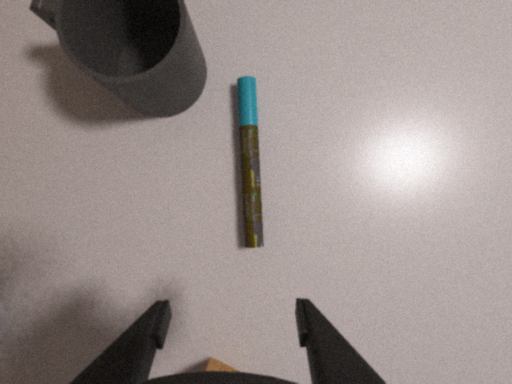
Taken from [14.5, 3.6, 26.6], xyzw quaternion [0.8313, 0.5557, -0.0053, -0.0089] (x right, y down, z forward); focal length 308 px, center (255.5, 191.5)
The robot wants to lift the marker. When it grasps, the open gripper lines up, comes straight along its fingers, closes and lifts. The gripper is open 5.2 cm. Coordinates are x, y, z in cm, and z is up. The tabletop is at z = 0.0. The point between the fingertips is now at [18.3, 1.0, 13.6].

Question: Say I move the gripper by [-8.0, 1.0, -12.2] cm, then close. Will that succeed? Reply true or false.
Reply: false

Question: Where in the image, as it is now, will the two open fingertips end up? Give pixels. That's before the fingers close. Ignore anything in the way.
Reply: [186, 159] and [249, 158]

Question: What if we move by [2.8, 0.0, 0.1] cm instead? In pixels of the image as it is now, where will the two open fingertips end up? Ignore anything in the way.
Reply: [195, 370] and [321, 368]

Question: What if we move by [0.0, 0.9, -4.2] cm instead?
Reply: [206, 274] and [300, 272]
